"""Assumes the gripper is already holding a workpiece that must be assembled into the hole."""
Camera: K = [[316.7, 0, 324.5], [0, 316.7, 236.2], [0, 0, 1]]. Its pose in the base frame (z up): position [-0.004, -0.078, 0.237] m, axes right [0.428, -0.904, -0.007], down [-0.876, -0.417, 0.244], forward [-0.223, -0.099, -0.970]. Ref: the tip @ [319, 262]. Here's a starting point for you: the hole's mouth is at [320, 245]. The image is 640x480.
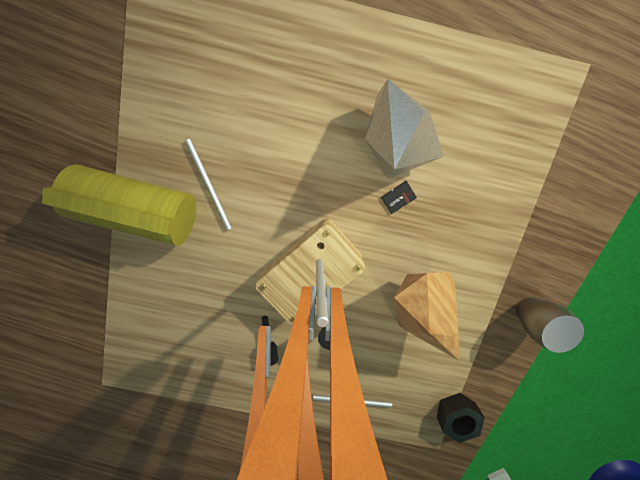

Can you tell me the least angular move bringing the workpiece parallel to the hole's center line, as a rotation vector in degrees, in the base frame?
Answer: [-2, -1, 0]

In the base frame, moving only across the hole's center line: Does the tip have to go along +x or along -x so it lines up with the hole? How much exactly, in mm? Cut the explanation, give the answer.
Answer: 0 mm

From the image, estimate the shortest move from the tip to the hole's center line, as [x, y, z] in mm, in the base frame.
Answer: [0.3, 0.1, 0.0]

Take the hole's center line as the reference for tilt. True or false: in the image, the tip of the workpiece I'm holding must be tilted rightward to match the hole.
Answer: True

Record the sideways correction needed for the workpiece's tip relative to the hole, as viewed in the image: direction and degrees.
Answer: Right, 2°
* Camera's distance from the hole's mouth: 22.0 cm
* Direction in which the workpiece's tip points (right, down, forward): [-0.03, -0.24, 0.97]
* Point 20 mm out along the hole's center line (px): [320, 254]
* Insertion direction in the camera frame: [0.01, -0.24, 0.97]
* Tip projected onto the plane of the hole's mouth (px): [320, 246]
